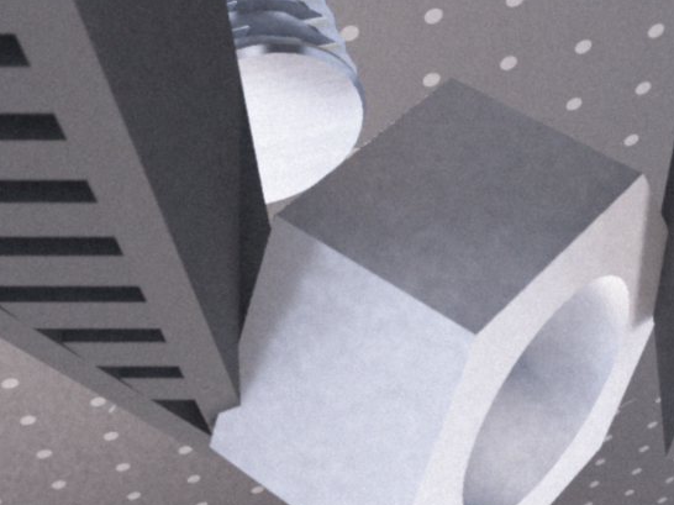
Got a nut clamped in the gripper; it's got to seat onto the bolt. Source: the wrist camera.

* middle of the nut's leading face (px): (375, 295)
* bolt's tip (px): (262, 134)
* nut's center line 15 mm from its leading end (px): (527, 388)
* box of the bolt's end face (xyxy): [156, 53, 361, 205]
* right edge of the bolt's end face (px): (360, 99)
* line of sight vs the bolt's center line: 47 degrees
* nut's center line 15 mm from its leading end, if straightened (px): (436, 453)
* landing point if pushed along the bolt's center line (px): (309, 123)
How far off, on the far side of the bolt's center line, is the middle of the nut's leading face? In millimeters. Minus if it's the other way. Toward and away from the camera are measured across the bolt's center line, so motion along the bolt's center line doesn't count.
1
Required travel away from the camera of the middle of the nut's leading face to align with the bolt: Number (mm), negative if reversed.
-1
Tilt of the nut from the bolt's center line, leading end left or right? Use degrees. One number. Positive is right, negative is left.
-33
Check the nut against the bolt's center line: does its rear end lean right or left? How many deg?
right, 33 degrees
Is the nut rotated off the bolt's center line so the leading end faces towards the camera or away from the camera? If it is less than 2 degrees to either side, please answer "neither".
neither
